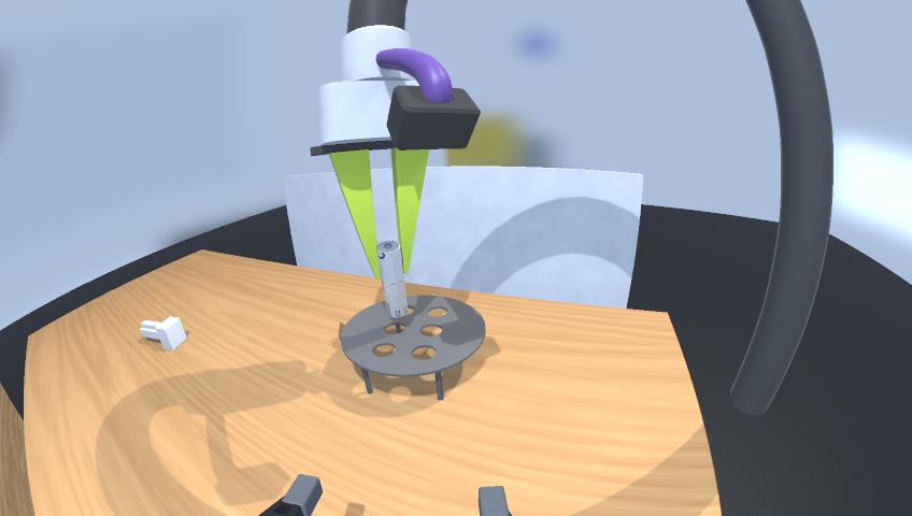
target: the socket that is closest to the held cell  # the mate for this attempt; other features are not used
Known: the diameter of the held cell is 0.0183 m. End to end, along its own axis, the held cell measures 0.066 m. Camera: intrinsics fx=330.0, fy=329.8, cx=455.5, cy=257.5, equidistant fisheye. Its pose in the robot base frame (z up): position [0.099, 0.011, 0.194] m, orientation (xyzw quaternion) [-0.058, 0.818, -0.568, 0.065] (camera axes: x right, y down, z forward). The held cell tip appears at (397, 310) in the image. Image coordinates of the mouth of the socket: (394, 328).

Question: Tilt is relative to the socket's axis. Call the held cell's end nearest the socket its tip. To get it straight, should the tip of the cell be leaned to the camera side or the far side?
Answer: Lean it 12.3° to the camera side.
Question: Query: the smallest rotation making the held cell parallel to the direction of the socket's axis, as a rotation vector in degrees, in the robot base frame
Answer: [12, 4, 0]
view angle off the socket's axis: 58.5°
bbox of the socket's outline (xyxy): [384, 322, 405, 334]
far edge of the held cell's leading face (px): (396, 304)
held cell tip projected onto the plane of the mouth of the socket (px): (399, 328)
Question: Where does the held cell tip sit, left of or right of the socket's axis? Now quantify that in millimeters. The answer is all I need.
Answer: right, 4.4 mm
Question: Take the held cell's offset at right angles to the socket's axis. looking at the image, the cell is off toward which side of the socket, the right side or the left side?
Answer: the right side
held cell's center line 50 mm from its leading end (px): (390, 262)
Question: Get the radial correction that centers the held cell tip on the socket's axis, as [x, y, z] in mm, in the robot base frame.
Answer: [4.3, 1.1, 0.0]
